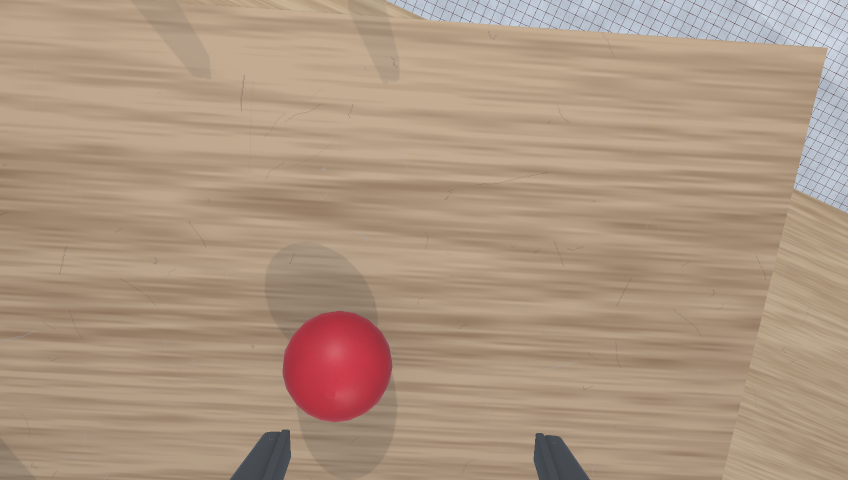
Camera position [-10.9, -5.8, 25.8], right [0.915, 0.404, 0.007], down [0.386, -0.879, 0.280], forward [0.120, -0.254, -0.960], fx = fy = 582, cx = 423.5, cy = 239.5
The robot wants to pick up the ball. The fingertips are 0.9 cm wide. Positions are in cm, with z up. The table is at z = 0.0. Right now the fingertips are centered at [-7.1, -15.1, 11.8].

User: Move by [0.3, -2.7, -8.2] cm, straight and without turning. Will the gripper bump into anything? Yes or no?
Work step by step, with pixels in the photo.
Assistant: Path of the gripper's tip: [412, 444] to [395, 379]
Height above the table: 11.8 cm to 3.6 cm
After 7.6 cm, a finger hits the ball at [312, 391].
Answer: Yes

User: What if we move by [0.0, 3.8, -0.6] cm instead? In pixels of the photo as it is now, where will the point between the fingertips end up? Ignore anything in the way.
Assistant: [468, 321]
